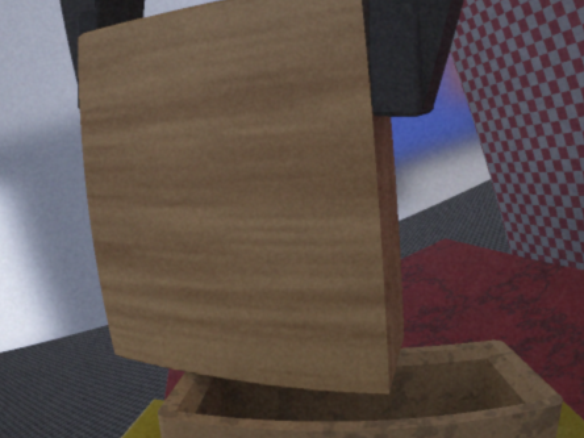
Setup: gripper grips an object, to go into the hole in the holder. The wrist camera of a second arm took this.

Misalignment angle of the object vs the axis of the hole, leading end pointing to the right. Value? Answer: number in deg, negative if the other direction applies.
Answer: 5

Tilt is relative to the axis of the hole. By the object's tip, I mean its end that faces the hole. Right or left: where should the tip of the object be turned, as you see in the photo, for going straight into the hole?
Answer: left

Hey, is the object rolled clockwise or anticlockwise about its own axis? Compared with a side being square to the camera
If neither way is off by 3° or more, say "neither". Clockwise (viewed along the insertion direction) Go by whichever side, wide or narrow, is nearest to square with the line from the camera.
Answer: clockwise

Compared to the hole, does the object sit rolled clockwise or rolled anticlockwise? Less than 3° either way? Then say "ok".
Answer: clockwise

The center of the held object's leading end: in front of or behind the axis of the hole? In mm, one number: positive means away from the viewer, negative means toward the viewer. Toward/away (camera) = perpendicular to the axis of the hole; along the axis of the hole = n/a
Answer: 5.1

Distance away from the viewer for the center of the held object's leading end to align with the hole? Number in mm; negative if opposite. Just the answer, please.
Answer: -5.1

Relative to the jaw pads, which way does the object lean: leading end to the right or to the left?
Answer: right

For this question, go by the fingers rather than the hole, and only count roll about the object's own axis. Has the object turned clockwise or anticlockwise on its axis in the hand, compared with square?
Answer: anticlockwise

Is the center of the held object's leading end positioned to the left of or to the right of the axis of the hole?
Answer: left

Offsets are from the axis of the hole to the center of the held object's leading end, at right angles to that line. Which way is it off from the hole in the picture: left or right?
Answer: Left

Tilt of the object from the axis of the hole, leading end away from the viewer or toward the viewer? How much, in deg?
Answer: 5° away

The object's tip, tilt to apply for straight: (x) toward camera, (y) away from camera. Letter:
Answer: x

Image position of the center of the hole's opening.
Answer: (360, 383)

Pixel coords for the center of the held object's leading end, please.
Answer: (256, 356)

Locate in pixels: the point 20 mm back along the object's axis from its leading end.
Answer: (239, 220)

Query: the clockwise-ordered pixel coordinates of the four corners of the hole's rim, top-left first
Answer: (220, 355), (487, 349), (530, 396), (191, 406)

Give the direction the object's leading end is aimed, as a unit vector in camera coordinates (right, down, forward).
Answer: [0.08, 1.00, -0.02]

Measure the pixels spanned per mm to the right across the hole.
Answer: 7.6

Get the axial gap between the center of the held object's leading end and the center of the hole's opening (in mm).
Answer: 1.9

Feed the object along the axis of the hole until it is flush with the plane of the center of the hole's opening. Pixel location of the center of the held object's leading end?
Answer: (257, 368)

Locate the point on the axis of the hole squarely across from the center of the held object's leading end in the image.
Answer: (361, 370)

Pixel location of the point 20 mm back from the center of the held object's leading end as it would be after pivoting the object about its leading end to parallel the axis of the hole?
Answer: (253, 218)
